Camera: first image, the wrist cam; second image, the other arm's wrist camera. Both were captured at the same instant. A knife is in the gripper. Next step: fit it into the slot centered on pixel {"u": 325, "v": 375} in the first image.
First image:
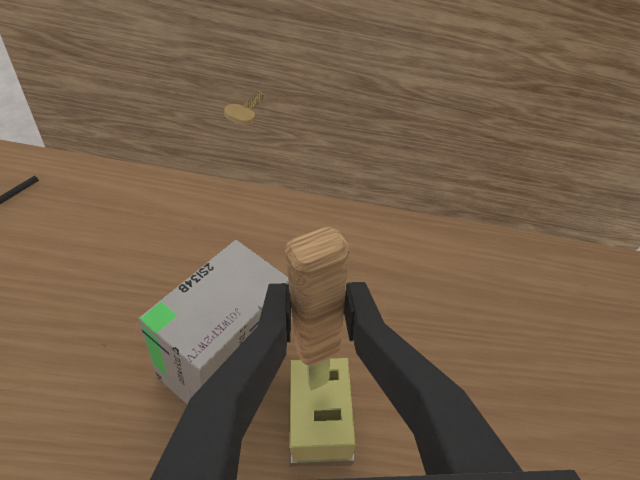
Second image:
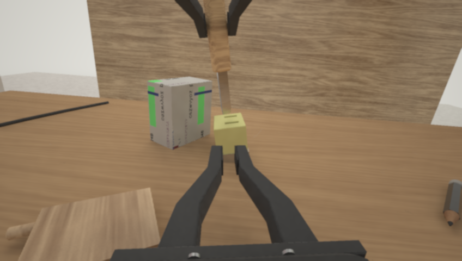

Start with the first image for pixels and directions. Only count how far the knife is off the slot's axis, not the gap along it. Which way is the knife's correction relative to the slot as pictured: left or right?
Right
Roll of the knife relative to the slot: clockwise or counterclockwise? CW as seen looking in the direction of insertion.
Counterclockwise
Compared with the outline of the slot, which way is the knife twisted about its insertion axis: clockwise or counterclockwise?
It's twisted counterclockwise.
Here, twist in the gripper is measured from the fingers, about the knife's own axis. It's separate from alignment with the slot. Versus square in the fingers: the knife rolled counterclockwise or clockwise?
Counterclockwise
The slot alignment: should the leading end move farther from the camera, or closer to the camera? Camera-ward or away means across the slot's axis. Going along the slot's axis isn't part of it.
Farther
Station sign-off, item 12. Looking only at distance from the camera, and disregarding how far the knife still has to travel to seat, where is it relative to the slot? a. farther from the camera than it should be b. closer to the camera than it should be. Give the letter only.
b
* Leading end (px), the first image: (318, 386)
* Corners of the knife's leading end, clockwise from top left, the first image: (310, 389), (326, 381), (327, 383), (311, 391)
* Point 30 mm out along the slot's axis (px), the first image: (326, 353)
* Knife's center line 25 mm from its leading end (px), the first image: (318, 368)
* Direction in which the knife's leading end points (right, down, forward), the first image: [0.00, 0.62, 0.78]
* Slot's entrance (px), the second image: (230, 116)
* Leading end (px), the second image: (226, 113)
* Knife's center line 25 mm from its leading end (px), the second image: (224, 92)
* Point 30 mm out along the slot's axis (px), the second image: (227, 92)
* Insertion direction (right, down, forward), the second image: [0.11, 0.93, 0.35]
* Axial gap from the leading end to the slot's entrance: 7 mm
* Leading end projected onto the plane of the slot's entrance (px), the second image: (227, 119)
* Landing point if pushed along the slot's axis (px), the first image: (318, 390)
